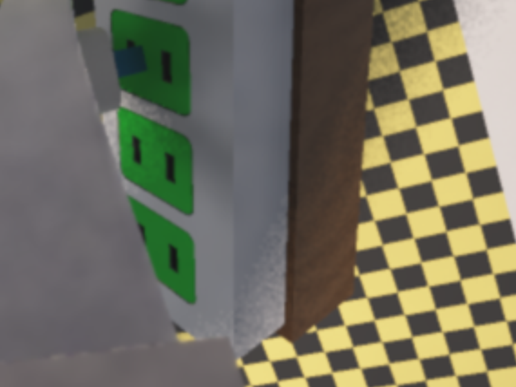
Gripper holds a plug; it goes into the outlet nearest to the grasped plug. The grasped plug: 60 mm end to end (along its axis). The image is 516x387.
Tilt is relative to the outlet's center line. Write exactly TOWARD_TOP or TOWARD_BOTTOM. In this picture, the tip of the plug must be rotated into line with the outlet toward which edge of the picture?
TOWARD_TOP

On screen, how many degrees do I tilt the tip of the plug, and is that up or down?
4°, up

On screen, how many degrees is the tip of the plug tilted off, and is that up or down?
4°, down

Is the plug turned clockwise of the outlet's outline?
No.

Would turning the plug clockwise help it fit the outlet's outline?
Yes.

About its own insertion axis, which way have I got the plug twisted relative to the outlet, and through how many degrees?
Counterclockwise, through 19 degrees.

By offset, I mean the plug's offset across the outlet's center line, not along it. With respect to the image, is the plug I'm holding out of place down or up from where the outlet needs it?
up

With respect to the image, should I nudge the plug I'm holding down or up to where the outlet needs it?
down

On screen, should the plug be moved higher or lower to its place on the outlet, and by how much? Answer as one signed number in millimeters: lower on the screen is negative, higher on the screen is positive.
-1.8 mm

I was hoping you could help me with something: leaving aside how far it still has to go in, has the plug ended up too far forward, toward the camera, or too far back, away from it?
back

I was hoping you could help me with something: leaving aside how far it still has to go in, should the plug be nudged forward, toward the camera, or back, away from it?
forward

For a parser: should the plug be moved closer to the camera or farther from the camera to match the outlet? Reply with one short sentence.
It should be moved closer to the camera.

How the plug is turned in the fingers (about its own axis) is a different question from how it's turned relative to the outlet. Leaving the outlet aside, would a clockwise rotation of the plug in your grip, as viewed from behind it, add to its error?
No
